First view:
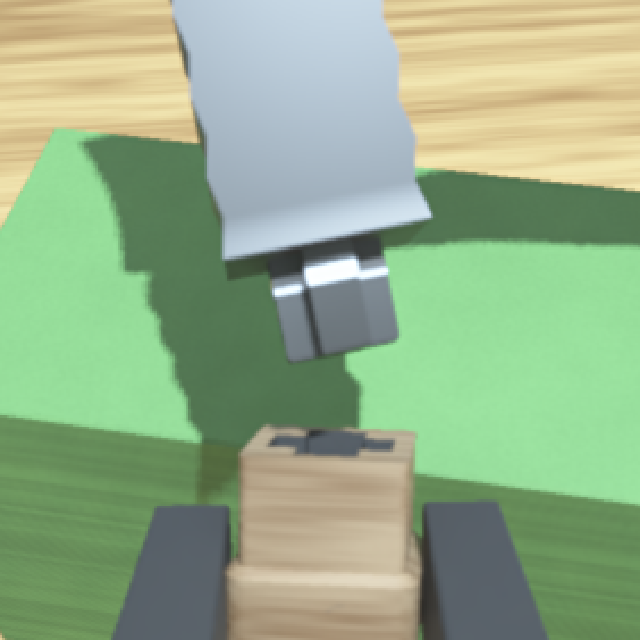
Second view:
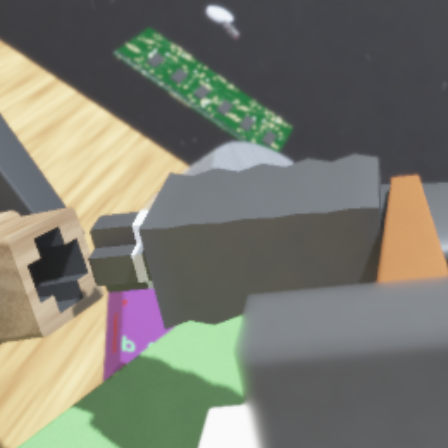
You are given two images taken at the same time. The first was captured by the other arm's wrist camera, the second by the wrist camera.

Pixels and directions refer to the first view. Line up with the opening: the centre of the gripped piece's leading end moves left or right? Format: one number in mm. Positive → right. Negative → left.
-1.1
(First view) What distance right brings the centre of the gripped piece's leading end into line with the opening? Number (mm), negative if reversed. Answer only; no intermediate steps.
-1.1
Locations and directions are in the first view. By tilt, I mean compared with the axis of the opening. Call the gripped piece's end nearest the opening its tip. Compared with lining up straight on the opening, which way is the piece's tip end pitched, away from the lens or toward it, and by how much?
Toward the lens, 9°
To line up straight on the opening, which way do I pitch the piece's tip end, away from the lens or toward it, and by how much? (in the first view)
Away from the lens, 9°
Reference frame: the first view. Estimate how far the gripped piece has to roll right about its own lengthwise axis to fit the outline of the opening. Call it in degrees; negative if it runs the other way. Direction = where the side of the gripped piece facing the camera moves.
-11
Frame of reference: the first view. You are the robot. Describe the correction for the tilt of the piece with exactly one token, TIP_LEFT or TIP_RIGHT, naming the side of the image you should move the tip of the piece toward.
TIP_LEFT
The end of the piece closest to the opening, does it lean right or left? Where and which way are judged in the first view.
It leans right.
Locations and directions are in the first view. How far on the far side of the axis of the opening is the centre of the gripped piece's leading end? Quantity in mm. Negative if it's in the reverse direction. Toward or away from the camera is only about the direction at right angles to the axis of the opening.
-1.9
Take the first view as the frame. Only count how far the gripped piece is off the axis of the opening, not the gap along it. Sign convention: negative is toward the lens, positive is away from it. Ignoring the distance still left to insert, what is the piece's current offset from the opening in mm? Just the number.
-1.9
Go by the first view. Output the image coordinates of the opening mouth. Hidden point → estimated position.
[331, 442]
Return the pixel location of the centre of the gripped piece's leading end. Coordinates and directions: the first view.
[343, 352]
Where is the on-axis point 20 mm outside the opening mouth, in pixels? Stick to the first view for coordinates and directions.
[335, 271]
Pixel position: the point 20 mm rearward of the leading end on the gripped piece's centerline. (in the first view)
[307, 178]
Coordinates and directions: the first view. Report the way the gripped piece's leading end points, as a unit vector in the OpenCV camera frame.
[0.20, 0.98, 0.05]
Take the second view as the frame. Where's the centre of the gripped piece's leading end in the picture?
[102, 254]
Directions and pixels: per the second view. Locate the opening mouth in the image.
[59, 269]
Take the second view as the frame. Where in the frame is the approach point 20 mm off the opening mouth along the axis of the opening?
[152, 253]
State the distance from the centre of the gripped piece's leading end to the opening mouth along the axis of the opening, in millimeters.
10.9
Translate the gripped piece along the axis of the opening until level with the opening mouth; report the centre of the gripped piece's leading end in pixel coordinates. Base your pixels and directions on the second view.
[52, 262]
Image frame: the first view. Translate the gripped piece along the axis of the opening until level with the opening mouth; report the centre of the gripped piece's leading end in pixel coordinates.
[341, 446]
